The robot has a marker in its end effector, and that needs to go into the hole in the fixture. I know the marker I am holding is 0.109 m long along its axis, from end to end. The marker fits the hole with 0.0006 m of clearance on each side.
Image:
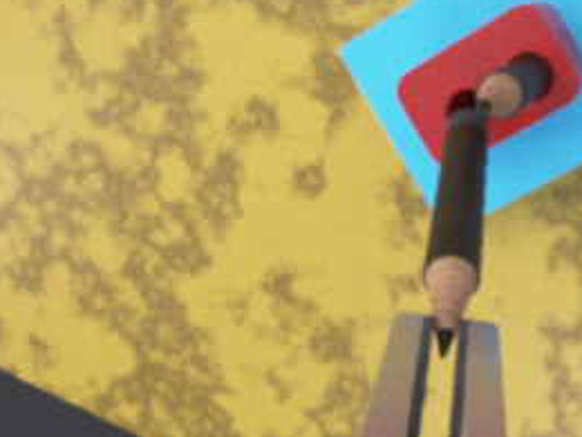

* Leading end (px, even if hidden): x=467, y=127
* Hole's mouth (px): x=468, y=112
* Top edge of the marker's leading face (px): x=467, y=110
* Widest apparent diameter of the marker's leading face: 37 px
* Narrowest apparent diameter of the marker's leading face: 33 px
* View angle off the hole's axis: 16°
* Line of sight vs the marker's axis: 25°
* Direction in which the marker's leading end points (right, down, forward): [0.03, -0.45, 0.89]
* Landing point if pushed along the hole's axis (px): x=479, y=119

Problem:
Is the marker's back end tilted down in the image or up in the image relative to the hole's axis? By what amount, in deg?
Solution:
Down, 15°

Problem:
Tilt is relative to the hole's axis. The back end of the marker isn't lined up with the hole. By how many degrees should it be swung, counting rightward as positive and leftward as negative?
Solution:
-11°

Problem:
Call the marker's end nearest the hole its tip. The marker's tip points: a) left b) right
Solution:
a
